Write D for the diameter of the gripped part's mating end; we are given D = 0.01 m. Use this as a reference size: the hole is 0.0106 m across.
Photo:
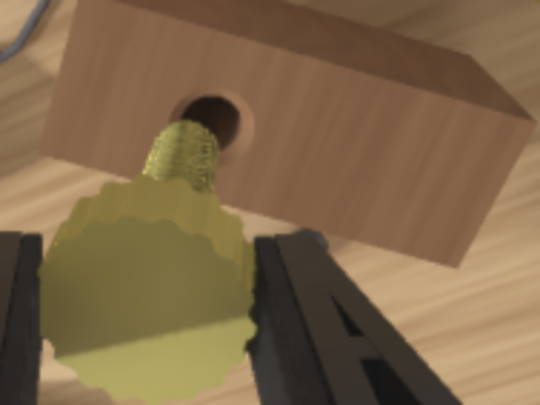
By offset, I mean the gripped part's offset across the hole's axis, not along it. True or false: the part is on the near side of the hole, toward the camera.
True
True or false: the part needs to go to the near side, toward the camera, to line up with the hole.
False
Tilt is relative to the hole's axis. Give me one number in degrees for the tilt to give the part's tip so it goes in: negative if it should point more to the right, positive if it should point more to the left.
+7.4°
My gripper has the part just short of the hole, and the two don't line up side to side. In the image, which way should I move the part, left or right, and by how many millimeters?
Right, 4.3 mm
